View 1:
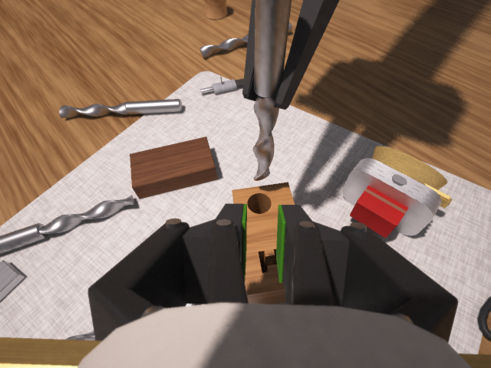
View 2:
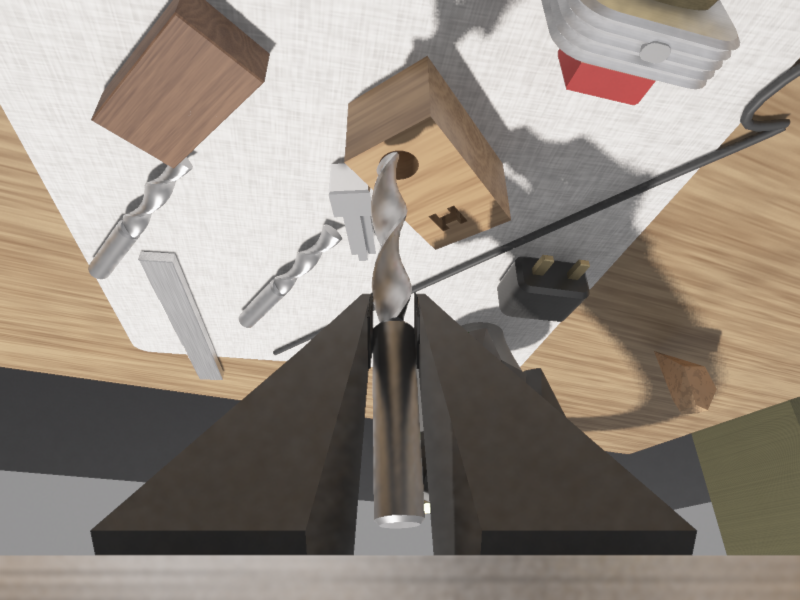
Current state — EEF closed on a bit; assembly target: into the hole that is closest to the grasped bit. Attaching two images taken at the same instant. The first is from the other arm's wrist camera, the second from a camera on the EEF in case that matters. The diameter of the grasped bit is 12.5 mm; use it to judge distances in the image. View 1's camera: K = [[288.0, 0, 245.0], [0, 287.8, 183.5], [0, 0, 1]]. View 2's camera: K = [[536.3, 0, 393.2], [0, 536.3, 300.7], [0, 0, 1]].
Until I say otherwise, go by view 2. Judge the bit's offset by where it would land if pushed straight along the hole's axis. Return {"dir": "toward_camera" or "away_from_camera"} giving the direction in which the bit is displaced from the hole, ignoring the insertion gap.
{"dir": "toward_camera"}

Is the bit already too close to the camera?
Yes

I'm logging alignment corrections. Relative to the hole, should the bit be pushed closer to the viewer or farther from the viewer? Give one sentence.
It should be pushed farther from the viewer.

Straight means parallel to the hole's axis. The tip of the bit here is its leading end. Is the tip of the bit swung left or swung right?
It's swung left.

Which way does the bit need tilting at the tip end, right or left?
Right

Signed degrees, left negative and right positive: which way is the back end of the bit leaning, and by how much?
+1.7°

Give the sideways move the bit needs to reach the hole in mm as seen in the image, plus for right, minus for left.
+4.2 mm
